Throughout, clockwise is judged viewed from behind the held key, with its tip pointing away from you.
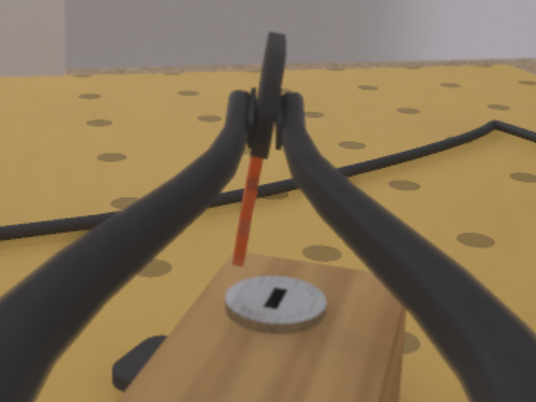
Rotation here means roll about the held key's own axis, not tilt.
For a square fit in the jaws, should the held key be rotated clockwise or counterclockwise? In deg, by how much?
Clockwise, 0.1°
